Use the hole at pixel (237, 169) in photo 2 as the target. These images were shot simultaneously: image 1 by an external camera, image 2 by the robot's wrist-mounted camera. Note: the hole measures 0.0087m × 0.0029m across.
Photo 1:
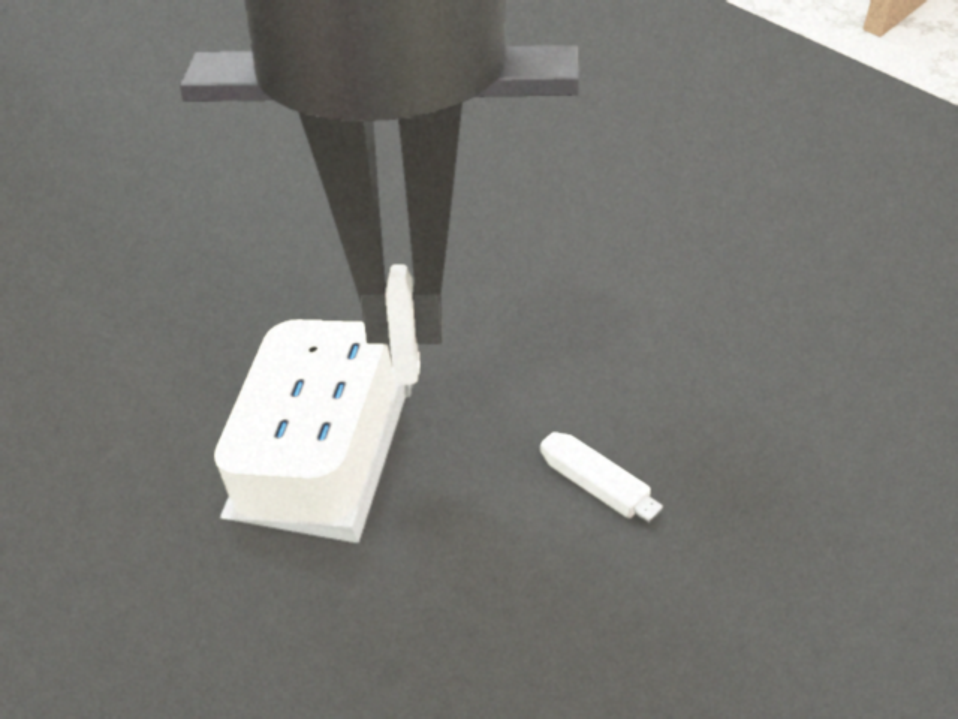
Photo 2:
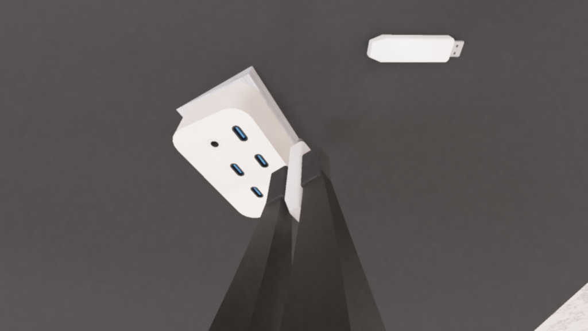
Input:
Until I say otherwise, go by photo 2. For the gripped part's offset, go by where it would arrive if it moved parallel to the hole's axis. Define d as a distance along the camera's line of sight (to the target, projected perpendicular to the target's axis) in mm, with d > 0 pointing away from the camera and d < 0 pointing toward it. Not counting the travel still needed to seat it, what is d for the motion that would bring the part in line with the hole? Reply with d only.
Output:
25.1
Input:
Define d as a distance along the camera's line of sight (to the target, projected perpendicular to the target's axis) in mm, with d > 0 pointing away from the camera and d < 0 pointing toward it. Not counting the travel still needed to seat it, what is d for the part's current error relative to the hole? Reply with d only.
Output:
-25.1
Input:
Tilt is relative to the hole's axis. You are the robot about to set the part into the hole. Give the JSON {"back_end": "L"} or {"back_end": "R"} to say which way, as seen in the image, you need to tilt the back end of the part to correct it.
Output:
{"back_end": "R"}
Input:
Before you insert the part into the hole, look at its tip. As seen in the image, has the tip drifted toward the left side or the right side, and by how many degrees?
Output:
The right side, 2 degrees
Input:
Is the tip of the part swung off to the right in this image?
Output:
Yes.
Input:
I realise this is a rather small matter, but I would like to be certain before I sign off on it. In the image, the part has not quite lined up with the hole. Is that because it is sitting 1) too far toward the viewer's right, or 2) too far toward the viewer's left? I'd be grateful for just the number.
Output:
1
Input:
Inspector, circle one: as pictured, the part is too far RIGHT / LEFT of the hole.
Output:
Right
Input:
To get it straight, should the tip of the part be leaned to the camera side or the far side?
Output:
Lean it 8° to the camera side.
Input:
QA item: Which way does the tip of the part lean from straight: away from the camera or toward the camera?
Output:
The tip leans 8° away from the camera.
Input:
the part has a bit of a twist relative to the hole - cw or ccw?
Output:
ccw
